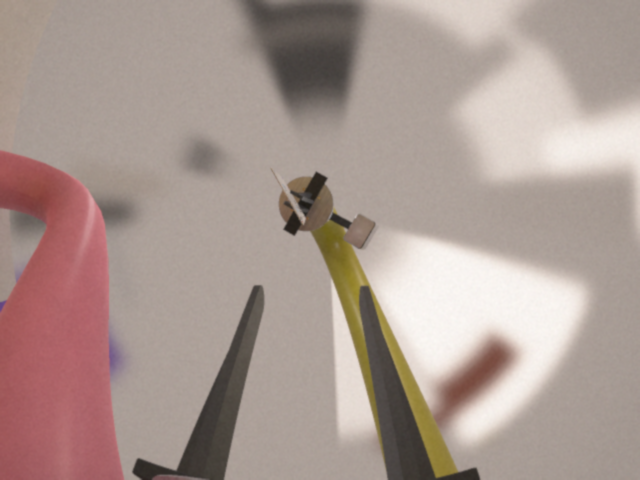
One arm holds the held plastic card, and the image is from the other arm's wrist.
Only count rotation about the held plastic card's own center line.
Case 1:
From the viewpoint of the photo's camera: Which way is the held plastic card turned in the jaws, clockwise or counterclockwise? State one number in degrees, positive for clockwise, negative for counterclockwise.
31
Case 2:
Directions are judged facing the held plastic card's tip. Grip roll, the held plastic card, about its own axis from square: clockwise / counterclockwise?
Clockwise
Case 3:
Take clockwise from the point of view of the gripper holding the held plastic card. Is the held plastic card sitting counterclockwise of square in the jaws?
Yes
